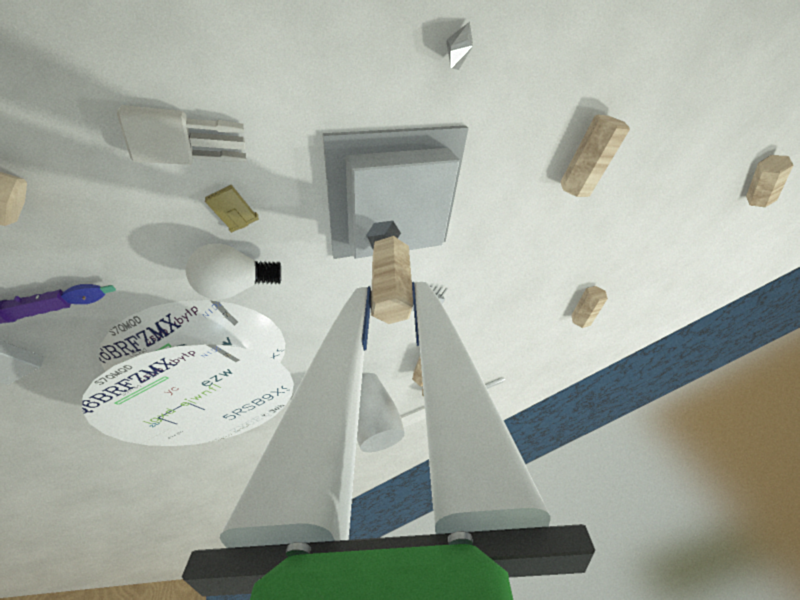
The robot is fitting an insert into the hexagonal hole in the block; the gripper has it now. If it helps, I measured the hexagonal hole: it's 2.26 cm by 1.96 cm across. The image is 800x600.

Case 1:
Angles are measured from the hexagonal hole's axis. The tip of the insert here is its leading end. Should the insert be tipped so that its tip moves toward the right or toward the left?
Its tip should move toward the left.
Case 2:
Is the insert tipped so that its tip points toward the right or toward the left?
Its tip points toward the right.
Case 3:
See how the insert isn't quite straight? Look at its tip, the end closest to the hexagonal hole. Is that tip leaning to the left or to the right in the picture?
Right
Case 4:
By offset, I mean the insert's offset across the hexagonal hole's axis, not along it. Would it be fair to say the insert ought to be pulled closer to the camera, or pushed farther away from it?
pulled
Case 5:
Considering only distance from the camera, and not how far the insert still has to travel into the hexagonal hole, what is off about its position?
It is too far from the camera
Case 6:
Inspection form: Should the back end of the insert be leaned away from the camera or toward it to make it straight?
The back end should be leaned 6° away from the camera.
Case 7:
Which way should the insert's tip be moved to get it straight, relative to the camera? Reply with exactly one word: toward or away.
toward
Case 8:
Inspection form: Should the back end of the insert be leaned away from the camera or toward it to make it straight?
The back end should be leaned 6° away from the camera.
